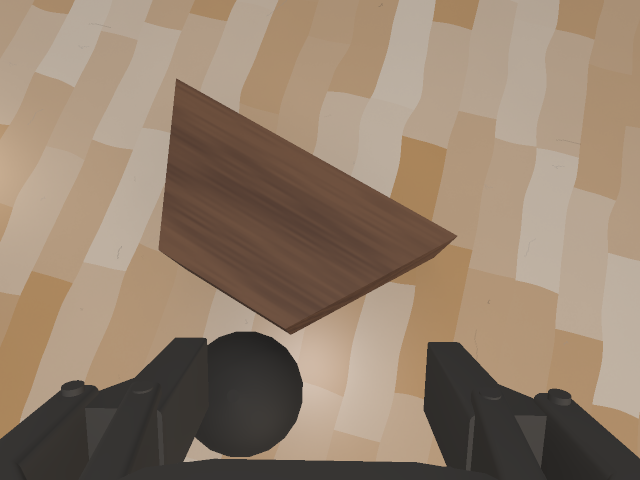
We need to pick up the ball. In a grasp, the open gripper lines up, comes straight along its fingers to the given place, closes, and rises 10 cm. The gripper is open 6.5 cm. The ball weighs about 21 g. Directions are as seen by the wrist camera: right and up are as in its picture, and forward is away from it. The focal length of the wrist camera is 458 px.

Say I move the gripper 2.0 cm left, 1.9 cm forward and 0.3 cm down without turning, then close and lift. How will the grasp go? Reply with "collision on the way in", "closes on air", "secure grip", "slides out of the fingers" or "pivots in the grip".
secure grip

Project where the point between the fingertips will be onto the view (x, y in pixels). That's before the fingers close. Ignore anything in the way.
[257, 368]

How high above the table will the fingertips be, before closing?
2.4 cm
